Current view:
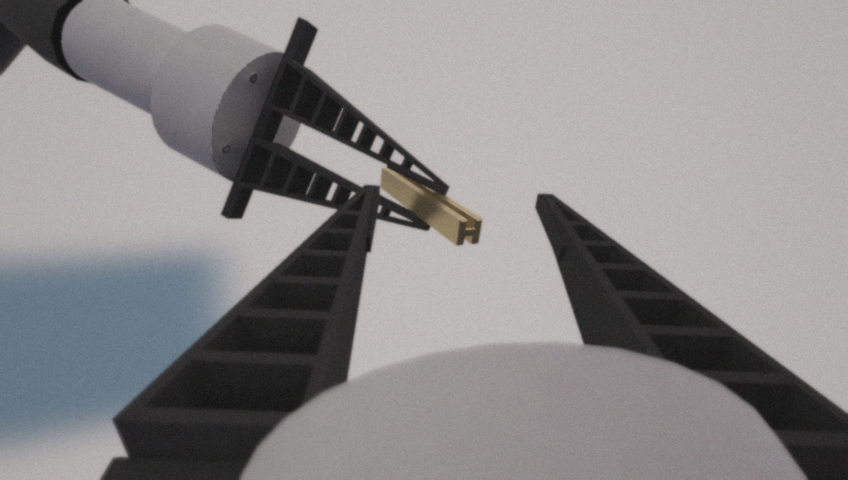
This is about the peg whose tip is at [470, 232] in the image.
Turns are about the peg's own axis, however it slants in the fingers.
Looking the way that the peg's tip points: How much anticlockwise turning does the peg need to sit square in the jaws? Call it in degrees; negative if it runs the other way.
+21
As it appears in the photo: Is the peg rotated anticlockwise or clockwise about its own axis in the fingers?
Anticlockwise
